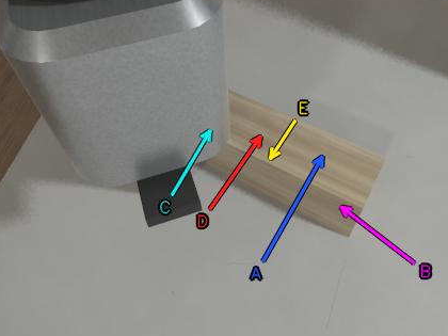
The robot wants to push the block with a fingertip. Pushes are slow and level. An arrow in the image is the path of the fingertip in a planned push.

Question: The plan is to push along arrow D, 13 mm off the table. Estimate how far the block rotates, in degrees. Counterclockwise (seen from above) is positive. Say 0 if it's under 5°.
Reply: -34
